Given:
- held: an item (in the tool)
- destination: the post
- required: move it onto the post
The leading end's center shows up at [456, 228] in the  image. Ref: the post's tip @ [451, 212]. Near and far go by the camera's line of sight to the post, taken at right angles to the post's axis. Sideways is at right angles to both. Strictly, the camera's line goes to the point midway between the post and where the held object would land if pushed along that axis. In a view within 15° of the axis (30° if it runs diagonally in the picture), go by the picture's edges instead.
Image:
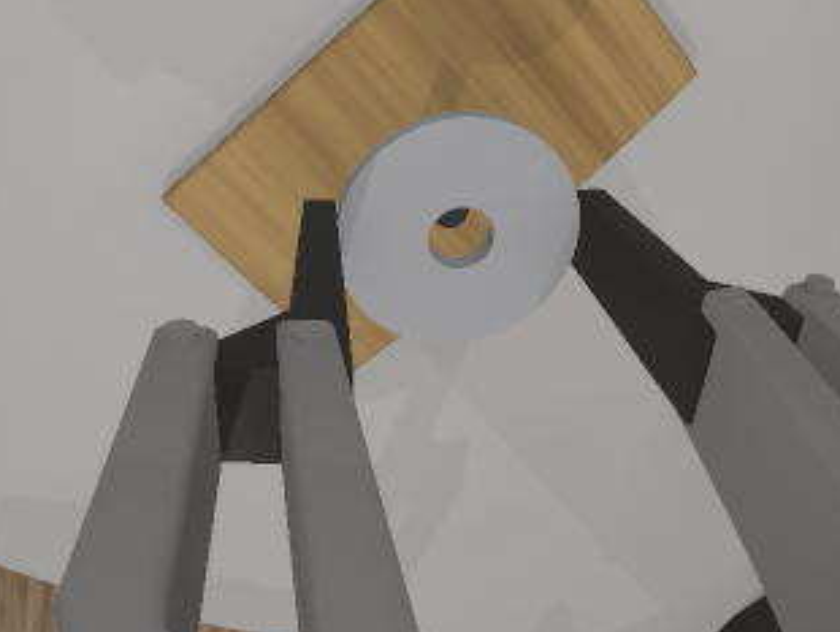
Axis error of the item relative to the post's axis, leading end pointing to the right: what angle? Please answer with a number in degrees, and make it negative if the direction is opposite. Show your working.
Leading end at [456, 228]
10 mm back along its center line: [467, 251]
If it were straight, that would be at [467, 251]
The difference has a component of 0.4 px to the left
At about 5.82 px/mm, that's 0.4 / 5.82 = 0.1 mm
Its tail end leans asin(0.1 / 10) = 1° that way, so its leading end points to the right
So: +1
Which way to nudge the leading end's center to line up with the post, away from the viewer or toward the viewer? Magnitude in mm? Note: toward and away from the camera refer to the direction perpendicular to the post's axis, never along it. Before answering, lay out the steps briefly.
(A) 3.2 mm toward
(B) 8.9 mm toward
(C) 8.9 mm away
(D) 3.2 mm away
Leading end at [456, 228], post at [451, 212]
Gap along the axis ≈ 0.3 mm
Pushed straight on, it lands at [456, 227]
Its miss has a component of 15.6 px away from the viewer
Scale that way ≈ 4.82 px/mm
Offset = 15.6 / 4.82 = 3.2 mm
So: A
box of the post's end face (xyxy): [436, 198, 466, 226]
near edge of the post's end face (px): [445, 200]
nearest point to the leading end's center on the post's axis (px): [451, 213]
